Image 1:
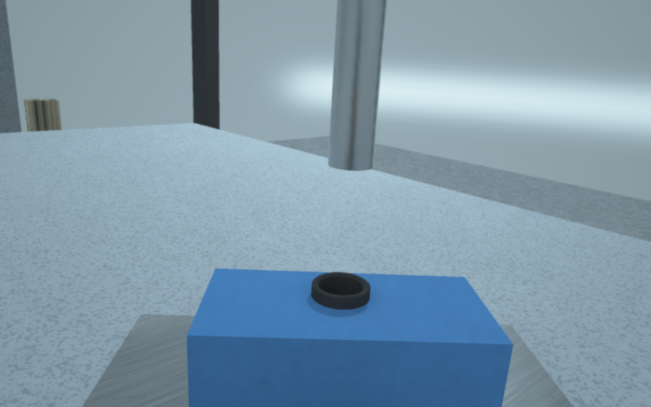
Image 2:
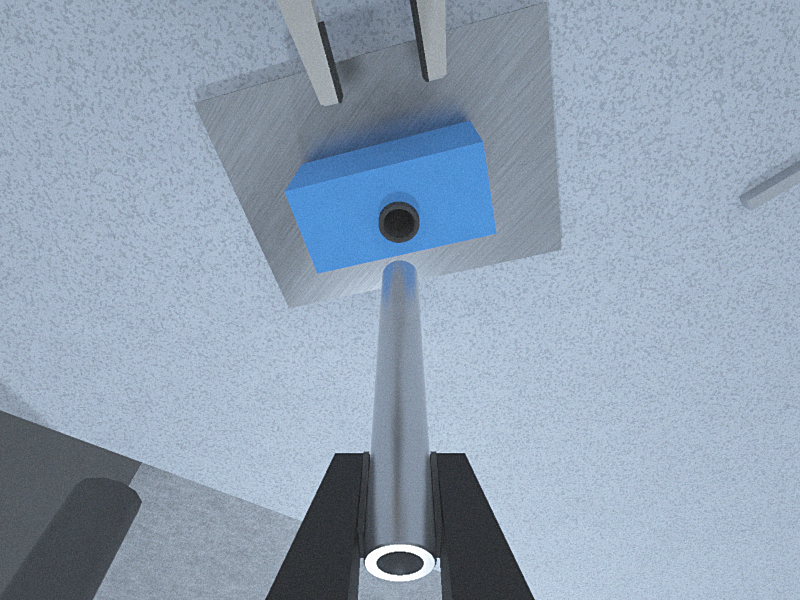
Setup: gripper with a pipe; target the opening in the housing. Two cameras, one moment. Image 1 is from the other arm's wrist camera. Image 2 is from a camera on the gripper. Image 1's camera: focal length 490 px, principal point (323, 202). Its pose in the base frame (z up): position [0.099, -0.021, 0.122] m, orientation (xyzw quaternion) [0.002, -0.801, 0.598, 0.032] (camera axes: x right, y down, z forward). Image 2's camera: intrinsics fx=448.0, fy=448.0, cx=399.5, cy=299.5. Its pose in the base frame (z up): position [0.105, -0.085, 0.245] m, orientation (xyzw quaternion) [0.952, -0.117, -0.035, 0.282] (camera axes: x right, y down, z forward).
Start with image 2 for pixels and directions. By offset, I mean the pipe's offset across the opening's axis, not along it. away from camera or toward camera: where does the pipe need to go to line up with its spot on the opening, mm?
toward camera, 5.6 mm
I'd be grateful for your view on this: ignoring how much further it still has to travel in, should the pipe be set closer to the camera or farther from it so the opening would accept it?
closer
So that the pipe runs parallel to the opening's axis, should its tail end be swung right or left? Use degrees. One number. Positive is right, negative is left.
0
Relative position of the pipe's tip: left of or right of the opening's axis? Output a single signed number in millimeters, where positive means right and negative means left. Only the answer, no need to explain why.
0.5
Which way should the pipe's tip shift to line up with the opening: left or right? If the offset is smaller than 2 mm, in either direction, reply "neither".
neither
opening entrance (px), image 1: (341, 283)
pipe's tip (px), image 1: (350, 165)
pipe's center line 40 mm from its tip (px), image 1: (359, 31)
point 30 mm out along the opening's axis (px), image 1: (347, 195)
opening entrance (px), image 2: (398, 224)
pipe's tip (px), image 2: (400, 276)
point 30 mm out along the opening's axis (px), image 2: (398, 254)
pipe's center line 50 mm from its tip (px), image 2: (400, 358)
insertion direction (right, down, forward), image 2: [0.00, -0.54, 0.84]
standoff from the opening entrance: 38.1 mm
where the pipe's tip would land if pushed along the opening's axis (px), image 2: (400, 235)
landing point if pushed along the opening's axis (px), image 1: (342, 276)
